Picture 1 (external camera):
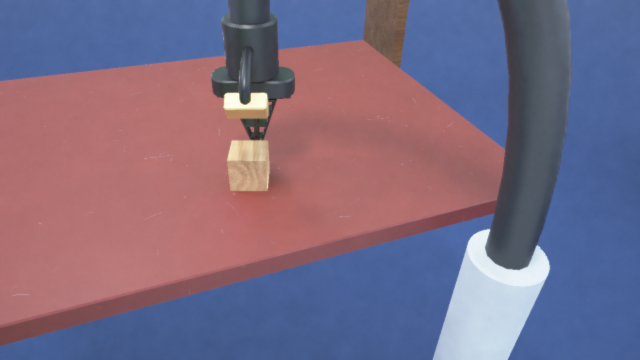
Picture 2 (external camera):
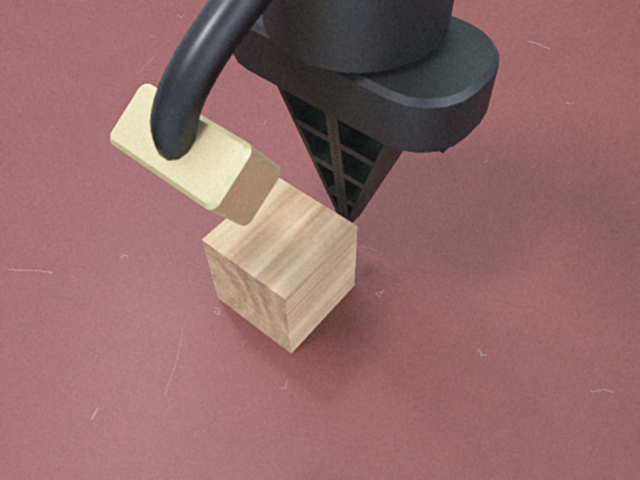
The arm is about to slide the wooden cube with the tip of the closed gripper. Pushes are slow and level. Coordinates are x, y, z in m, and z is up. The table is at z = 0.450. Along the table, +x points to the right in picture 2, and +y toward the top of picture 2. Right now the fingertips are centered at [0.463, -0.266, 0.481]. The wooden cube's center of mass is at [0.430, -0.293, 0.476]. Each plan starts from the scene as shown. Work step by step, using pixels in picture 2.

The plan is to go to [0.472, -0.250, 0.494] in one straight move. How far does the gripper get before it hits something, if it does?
Path of the gripper's tip: [348, 215] to [366, 173]
Height above the table: 0.031 m to 0.044 m
Nothing is in the way.
Answer: All the way

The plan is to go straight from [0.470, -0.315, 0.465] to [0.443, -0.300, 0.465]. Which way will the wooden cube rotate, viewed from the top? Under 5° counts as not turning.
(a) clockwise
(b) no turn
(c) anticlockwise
Center of mass: [283, 264]
Path: [365, 314] to [310, 288]
The line of the push goes through the center of mass.
That leaves almost no lever to turn it.
Answer: b

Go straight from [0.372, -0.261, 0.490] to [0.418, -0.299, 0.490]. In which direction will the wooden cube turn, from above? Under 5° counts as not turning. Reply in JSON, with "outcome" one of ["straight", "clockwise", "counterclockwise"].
Center of mass: [283, 264]
Path: [170, 197] to [255, 257]
Looking along the push, its line passes 0.012 m right of the center of mass.
Pushing on the right turns it counterclockwise.
Answer: {"outcome": "counterclockwise"}

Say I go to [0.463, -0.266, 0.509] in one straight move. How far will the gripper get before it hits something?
Path of the gripper's tip: [348, 215] to [350, 177]
Height above the table: 0.031 m to 0.059 m
Nothing is in the way.
Answer: All the way

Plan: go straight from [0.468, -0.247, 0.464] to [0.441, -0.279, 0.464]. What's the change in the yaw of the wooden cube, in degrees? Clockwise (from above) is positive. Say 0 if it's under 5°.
Center of mass: [283, 264]
Path: [356, 207] to [307, 254]
The line of the push goes through the center of mass.
That leaves almost no lever to turn it.
Answer: 0
